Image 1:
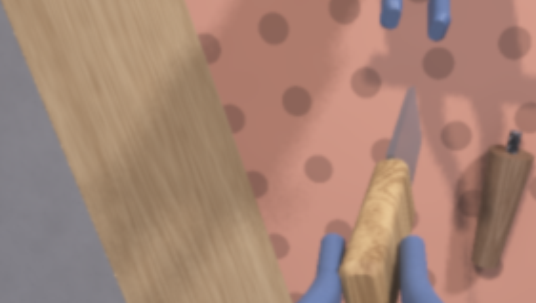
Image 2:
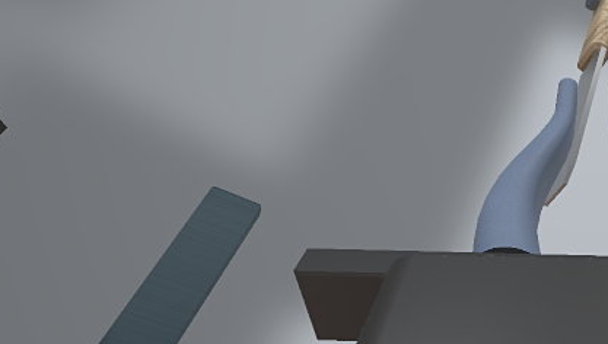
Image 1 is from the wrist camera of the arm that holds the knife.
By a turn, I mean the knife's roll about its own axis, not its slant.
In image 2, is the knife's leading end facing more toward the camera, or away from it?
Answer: Toward
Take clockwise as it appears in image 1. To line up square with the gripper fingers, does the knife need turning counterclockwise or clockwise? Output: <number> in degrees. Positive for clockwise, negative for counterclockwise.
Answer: +11
